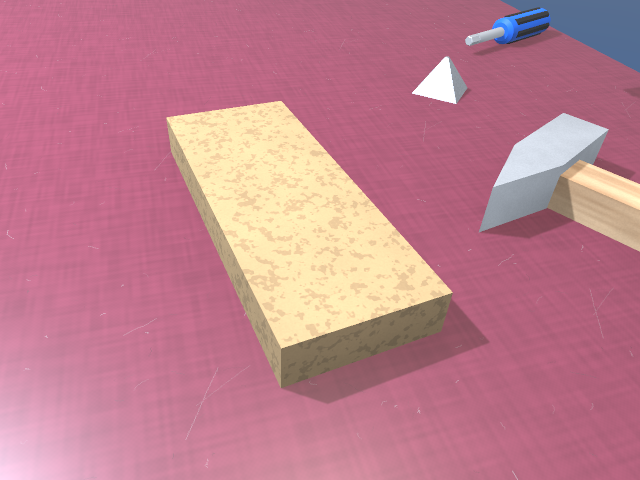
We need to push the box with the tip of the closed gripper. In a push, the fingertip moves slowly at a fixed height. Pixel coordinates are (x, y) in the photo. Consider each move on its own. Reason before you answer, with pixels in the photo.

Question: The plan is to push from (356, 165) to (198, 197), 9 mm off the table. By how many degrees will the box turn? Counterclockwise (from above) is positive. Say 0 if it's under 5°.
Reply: Center of mass: (281, 206)
Looking along the push, its line passes 20 mm right of the center of mass.
Pushing on the right turns it counterclockwise.
Answer: 40

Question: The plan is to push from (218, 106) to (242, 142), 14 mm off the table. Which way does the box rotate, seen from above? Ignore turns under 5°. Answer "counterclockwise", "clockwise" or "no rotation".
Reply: Center of mass: (281, 206)
The line of the push goes through the center of mass.
That leaves almost no lever to turn it.
Answer: no rotation
